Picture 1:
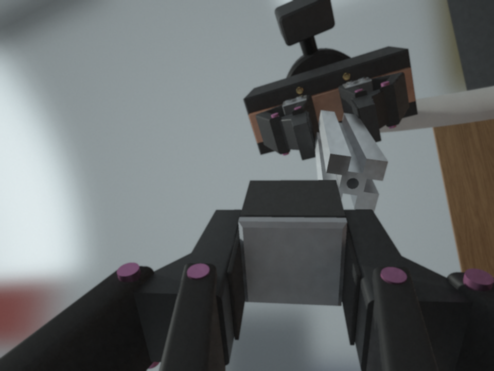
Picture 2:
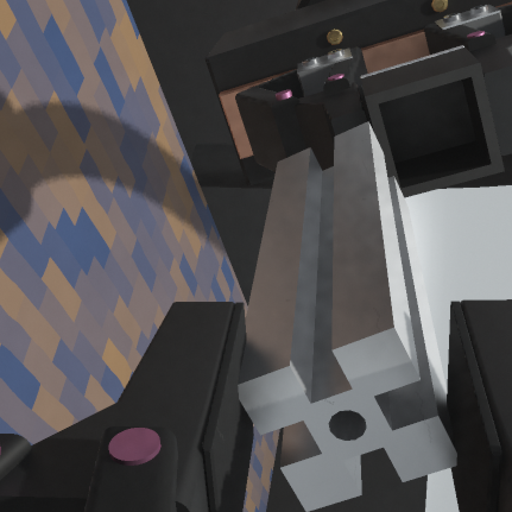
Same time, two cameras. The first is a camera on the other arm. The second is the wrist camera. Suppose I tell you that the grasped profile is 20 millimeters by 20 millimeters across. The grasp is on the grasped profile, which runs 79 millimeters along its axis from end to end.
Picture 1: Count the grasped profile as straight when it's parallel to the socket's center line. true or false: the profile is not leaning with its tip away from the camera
true
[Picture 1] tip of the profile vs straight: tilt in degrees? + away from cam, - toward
-2°
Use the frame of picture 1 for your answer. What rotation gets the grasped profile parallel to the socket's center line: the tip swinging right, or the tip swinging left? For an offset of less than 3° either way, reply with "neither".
neither
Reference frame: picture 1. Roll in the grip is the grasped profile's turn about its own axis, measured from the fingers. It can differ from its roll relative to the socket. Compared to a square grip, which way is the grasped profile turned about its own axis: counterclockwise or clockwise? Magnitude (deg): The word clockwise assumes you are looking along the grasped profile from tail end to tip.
counterclockwise, 23°
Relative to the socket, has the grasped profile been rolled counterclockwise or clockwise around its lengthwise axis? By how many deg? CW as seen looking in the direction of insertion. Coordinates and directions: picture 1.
counterclockwise, 9°
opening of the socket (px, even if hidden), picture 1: [292, 217]
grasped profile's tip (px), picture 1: [352, 183]
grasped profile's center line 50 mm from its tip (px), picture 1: [340, 144]
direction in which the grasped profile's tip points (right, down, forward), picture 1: [-0.15, 0.39, -0.91]
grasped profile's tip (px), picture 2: [343, 184]
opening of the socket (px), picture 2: [435, 134]
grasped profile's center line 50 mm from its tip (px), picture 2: [345, 304]
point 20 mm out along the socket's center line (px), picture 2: [447, 159]
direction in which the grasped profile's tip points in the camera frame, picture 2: [0.11, -0.40, 0.91]
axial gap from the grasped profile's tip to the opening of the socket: 22 mm
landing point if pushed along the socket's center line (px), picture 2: [341, 154]
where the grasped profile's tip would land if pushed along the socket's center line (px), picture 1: [363, 213]
